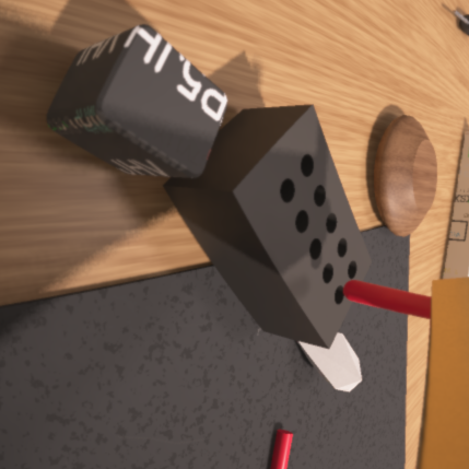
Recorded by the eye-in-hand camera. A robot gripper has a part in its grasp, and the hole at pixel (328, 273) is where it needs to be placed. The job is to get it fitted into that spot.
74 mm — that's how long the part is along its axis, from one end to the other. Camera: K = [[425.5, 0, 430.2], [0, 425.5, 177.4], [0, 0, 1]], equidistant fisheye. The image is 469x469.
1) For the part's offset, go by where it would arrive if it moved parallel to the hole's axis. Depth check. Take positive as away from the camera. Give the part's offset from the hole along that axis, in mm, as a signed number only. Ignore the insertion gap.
-6.2
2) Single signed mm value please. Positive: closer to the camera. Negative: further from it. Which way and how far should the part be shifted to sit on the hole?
-6.2
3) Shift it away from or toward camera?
Away
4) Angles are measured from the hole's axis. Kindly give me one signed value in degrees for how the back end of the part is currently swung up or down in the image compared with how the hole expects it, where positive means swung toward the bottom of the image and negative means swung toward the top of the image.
+4°
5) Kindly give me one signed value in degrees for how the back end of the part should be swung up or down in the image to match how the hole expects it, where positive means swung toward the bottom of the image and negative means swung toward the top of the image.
-4°
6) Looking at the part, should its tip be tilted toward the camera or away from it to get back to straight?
away
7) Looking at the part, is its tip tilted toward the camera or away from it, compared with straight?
toward
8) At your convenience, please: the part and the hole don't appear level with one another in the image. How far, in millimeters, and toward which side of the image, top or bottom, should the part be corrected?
Toward the top, 3.7 mm
